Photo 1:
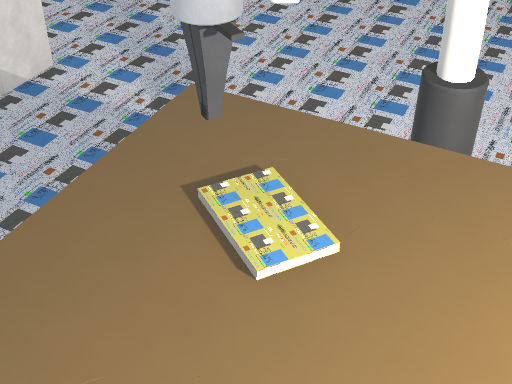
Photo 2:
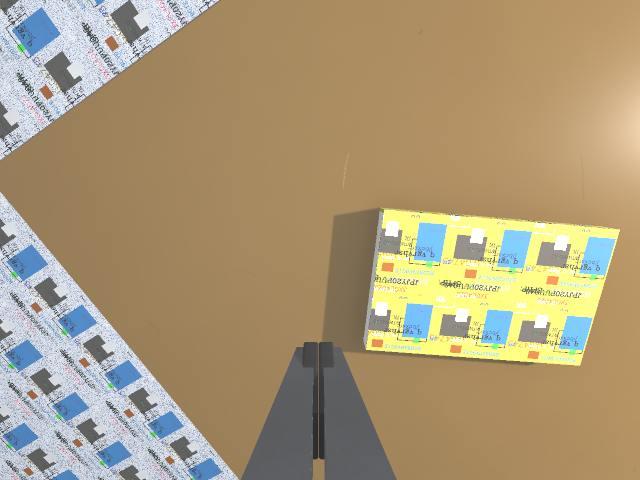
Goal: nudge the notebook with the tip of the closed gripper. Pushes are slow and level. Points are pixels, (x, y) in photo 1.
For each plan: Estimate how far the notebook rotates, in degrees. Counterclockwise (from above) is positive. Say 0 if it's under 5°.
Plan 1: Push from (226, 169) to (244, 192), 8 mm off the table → 0
